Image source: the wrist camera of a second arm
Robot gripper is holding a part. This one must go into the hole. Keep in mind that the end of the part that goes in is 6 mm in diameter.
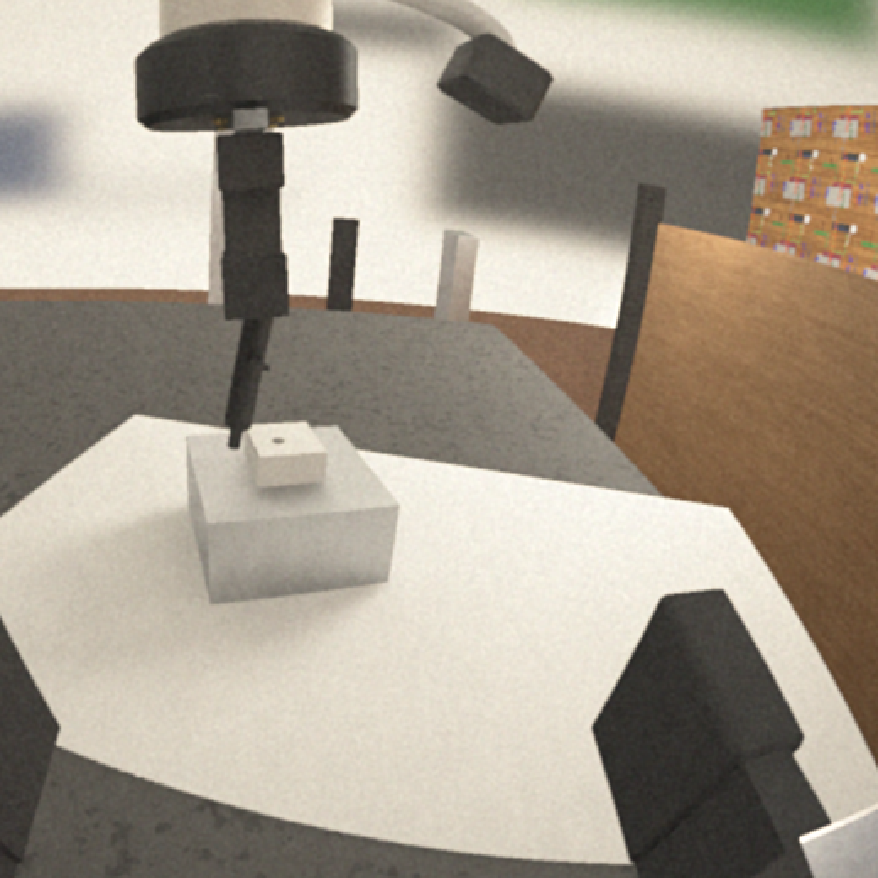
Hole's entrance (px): (278, 440)
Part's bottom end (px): (233, 446)
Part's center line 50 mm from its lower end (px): (253, 342)
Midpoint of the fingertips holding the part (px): (255, 309)
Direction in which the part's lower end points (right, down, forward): [-0.23, 0.84, 0.48]
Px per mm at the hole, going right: 2.1
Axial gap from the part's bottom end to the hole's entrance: 2.4 mm
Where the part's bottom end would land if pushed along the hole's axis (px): (233, 451)
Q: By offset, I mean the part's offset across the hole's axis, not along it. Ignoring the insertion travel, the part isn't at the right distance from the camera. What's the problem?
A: It's too close to the camera.
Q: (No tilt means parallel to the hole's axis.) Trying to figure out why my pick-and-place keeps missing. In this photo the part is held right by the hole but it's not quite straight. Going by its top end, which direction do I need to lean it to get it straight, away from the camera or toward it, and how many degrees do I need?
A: Away from the camera, 6°
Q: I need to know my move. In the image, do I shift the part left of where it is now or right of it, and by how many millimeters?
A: Right of it, 20.4 mm
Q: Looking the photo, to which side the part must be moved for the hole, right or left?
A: Right
